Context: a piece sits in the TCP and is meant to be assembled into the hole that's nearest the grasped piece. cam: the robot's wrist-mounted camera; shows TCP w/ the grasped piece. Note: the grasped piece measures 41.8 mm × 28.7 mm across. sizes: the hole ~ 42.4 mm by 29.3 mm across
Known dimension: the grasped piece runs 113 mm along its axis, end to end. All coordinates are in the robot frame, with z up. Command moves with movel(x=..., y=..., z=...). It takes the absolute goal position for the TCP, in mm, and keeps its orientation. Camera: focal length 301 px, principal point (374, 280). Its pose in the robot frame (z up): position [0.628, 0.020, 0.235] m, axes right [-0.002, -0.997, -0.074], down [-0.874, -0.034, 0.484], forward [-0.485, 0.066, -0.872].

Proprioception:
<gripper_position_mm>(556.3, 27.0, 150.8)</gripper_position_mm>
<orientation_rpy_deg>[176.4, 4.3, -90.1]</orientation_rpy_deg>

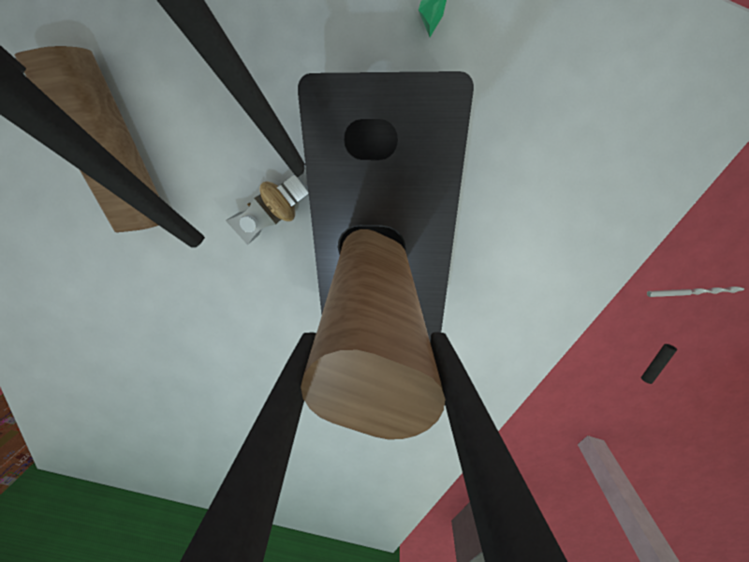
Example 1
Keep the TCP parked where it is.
movel(x=556.3, y=27.0, z=150.8)

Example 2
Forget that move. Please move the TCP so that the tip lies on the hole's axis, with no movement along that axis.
movel(x=557.5, y=29.7, z=150.8)
